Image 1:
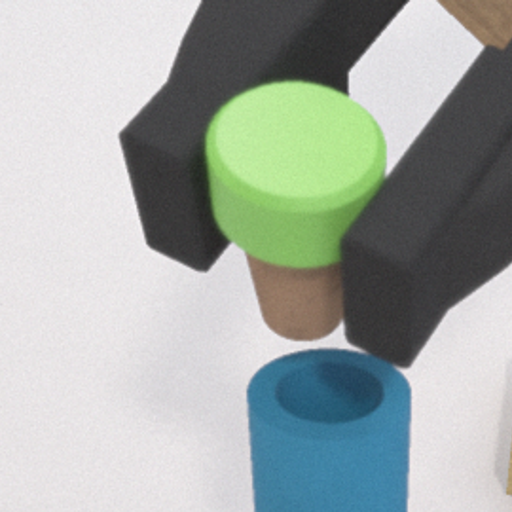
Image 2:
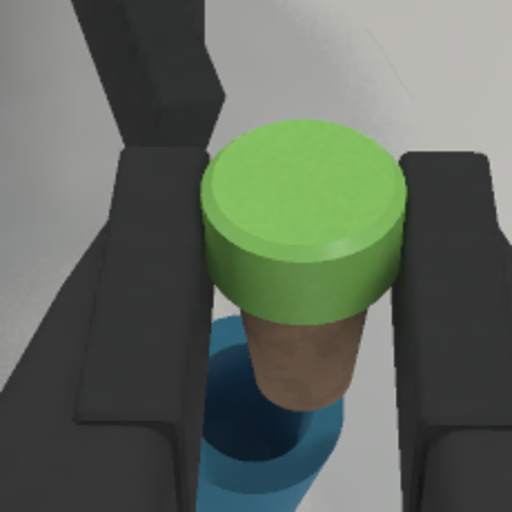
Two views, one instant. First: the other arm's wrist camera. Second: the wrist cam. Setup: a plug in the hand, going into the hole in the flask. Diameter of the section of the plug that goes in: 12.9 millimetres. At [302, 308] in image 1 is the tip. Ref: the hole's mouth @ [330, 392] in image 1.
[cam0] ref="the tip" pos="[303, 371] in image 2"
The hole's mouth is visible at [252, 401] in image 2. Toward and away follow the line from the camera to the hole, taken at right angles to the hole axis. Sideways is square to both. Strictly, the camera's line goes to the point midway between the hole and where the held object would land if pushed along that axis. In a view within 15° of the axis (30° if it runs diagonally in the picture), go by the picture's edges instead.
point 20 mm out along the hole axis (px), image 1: [328, 245]
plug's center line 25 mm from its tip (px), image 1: [297, 150]
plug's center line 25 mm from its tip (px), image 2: [303, 193]
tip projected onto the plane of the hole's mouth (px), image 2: [286, 406]
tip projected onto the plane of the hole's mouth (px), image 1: [304, 382]

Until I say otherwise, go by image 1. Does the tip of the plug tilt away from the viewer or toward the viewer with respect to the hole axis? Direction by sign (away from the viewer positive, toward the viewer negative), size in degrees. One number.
+20.1

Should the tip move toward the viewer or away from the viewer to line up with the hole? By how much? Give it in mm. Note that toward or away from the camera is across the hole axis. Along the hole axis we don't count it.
toward, 2 mm

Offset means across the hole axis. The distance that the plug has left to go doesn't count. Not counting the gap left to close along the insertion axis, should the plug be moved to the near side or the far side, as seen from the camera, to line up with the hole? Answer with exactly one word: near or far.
near

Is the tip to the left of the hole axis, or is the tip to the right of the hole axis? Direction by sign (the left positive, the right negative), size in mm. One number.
+3

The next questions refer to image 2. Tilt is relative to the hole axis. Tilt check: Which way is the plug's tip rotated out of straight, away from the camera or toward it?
The tip is rotated 12.5° toward the camera.

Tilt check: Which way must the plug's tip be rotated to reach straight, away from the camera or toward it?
The tip must be rotated 12.5° away from the camera.
